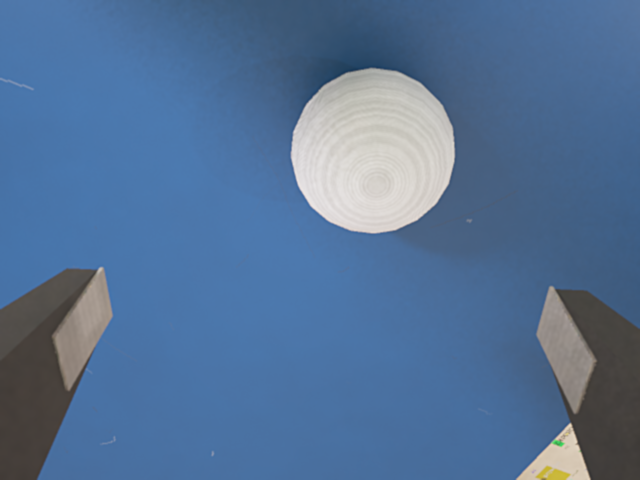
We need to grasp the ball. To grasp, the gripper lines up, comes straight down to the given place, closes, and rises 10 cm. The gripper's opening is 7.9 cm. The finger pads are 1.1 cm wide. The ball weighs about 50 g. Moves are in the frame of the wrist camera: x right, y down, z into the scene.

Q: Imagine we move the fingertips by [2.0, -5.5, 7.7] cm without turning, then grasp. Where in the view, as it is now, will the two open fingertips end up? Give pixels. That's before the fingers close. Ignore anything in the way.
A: [261, 96] and [510, 106]

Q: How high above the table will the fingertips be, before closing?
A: 2.9 cm

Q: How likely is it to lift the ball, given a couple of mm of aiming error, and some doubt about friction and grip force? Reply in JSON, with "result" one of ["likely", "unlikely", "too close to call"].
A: {"result": "too close to call"}
